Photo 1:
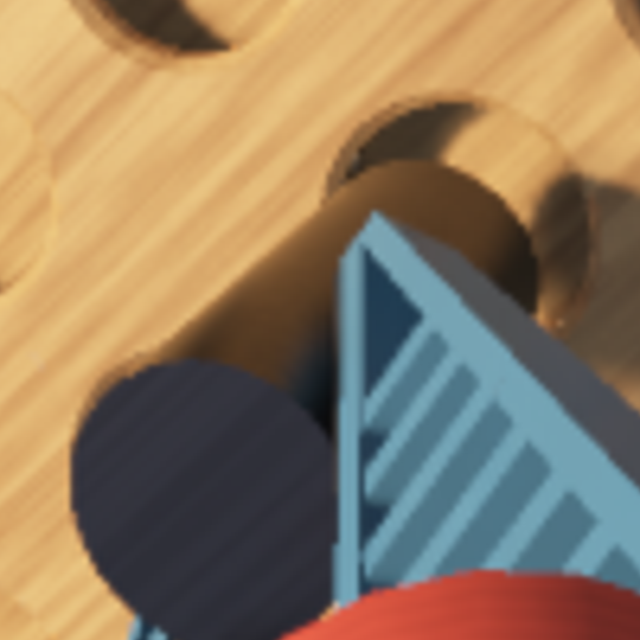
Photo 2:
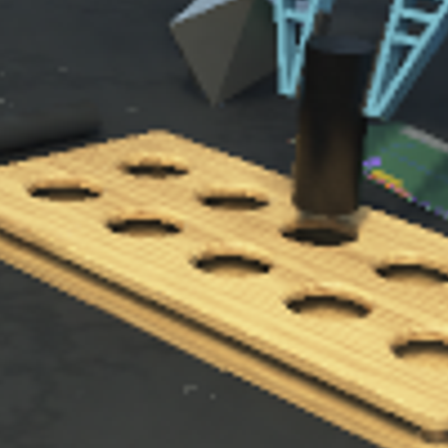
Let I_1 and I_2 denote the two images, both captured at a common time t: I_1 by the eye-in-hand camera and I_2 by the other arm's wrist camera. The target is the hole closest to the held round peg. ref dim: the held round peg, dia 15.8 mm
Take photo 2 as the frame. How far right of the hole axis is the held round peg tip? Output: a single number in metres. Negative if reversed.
0.001
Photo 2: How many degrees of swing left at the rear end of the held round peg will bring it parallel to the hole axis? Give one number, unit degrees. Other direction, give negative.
0.2
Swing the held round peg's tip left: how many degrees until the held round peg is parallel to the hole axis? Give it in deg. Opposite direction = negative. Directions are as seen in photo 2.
-0.2
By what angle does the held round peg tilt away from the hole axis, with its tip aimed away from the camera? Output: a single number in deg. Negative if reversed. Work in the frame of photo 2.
0.1
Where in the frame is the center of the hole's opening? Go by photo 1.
x=458, y=234
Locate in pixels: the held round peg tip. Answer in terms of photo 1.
x=423, y=274
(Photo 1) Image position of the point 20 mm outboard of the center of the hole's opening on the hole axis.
x=369, y=330
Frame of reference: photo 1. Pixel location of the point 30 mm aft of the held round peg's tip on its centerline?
x=265, y=446
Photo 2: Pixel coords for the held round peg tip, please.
x=325, y=204
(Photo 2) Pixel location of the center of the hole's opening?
x=320, y=230
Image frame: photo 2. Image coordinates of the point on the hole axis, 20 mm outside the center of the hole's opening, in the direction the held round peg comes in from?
x=326, y=149
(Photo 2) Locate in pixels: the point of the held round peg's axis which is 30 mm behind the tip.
x=336, y=79
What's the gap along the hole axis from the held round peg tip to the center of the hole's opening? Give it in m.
0.007 m
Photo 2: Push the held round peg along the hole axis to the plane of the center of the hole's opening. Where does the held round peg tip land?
x=323, y=231
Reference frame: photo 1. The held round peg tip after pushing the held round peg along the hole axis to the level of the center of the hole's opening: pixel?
x=451, y=244
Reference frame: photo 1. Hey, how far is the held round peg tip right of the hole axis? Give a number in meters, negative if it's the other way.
0.000
